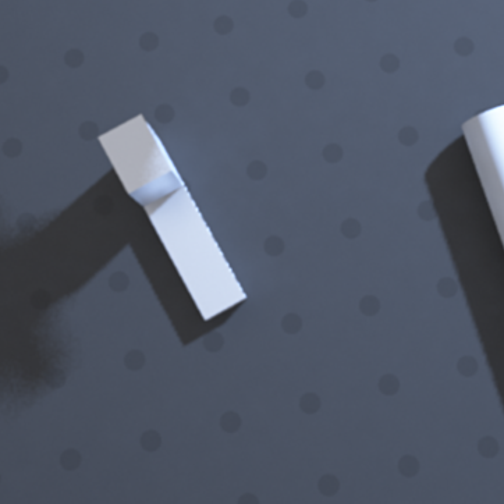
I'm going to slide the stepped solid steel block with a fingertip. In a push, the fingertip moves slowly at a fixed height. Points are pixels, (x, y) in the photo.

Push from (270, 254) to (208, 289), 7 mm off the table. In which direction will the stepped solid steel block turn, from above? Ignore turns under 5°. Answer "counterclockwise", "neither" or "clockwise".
clockwise
